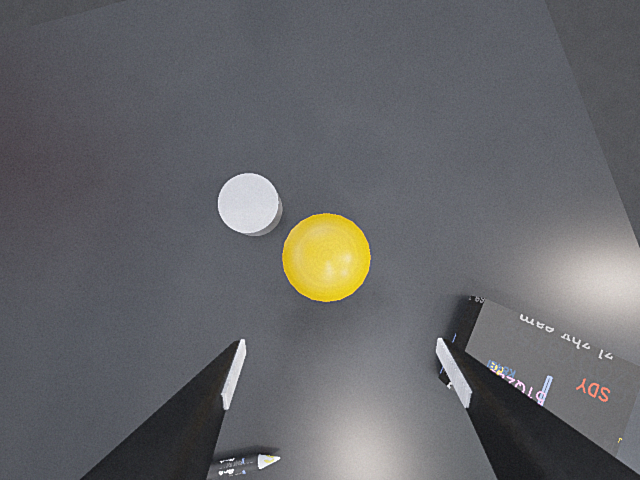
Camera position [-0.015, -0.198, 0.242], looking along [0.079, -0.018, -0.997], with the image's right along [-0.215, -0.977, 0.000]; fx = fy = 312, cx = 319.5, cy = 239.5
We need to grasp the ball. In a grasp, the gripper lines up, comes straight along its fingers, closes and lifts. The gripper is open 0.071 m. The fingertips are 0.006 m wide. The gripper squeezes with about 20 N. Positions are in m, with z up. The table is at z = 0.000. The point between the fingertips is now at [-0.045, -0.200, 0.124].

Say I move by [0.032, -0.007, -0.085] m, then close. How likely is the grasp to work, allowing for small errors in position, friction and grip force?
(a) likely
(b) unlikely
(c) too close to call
a
